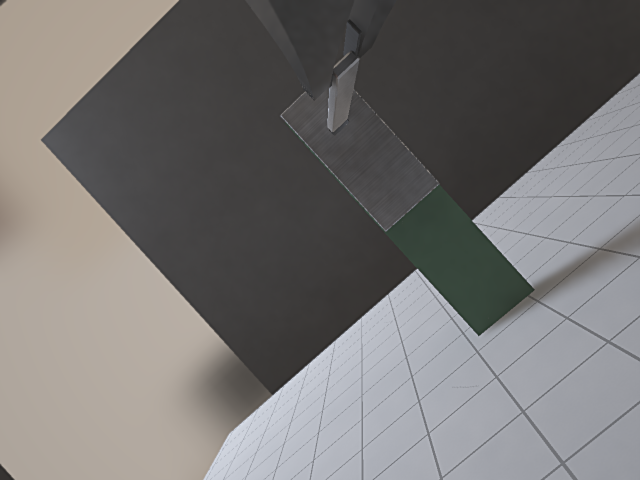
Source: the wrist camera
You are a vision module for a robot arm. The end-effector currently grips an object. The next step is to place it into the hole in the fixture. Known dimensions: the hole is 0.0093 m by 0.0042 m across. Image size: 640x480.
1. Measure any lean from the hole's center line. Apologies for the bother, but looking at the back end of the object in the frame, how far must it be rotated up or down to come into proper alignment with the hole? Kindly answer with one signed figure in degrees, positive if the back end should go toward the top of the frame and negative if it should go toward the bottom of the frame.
-6.3°

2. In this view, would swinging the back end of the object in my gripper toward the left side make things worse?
No
